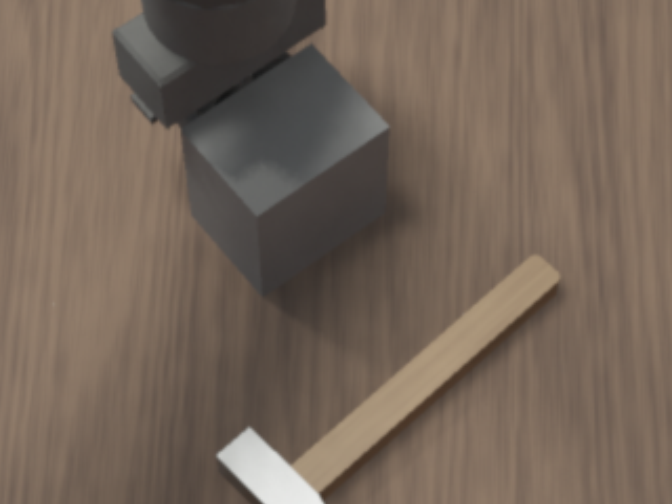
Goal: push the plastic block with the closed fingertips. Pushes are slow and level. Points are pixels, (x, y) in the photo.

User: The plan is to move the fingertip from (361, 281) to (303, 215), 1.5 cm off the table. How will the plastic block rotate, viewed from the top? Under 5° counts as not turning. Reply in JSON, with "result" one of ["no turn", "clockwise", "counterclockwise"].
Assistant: {"result": "no turn"}
